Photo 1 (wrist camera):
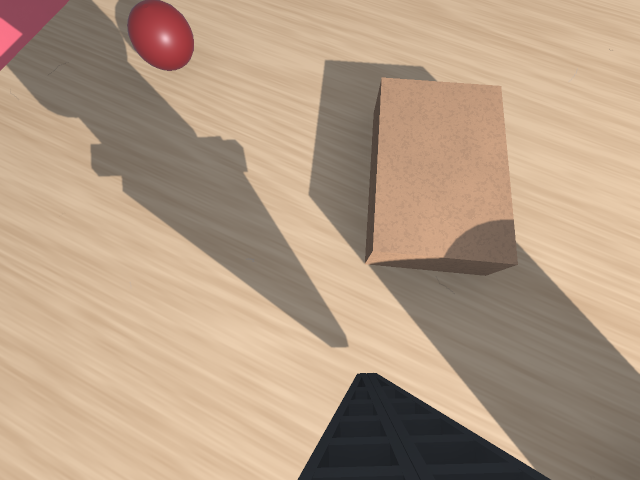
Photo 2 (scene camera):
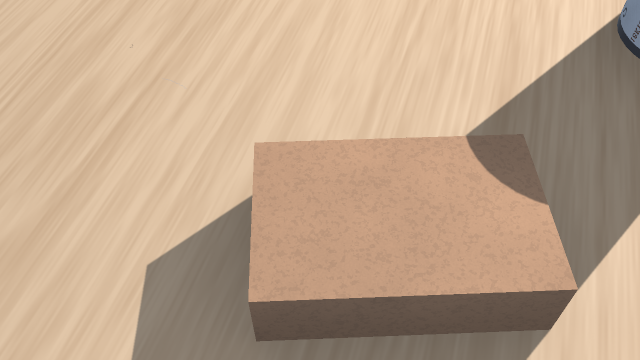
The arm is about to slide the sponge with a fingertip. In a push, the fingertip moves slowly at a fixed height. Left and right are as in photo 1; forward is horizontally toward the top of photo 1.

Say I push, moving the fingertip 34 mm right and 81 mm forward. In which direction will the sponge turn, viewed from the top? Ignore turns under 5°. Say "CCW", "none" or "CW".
none

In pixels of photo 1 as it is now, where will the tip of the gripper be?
[419, 223]

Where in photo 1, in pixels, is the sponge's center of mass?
[432, 175]

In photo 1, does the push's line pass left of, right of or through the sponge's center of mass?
Through it
